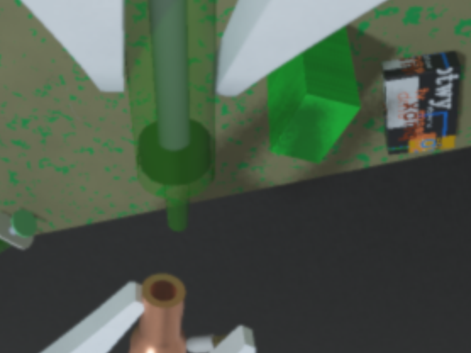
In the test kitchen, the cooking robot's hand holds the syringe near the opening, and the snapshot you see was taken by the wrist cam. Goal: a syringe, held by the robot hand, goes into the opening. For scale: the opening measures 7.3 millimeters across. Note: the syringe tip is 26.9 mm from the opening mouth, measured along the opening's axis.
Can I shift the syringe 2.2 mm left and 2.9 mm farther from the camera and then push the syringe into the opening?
No. Swing the syringe's rear end 6° right and 6° farther from the camera, pivoting on its tip. Then make that move, and push it straight in.
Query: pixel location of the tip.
(178, 223)
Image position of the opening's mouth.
(163, 290)
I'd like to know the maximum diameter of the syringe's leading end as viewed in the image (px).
19 px
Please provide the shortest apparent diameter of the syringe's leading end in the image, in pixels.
14 px
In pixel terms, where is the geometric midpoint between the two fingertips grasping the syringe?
(168, 76)
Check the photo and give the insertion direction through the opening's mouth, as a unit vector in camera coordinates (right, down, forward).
[-0.04, 0.81, 0.58]
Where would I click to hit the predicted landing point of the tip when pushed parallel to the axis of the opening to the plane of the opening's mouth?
(170, 300)
